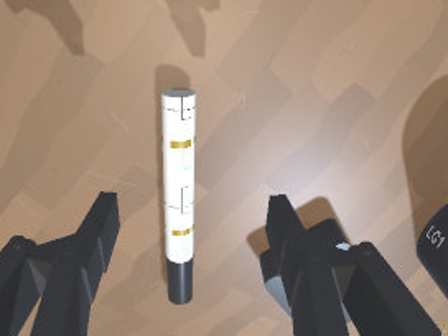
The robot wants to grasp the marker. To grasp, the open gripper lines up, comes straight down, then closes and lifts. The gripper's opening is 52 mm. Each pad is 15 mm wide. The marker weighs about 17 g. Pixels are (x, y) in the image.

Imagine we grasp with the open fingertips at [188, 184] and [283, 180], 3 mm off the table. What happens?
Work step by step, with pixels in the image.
Way in: a finger hits the marker at [178, 185].
Answer: A finger hits the marker on the way in.
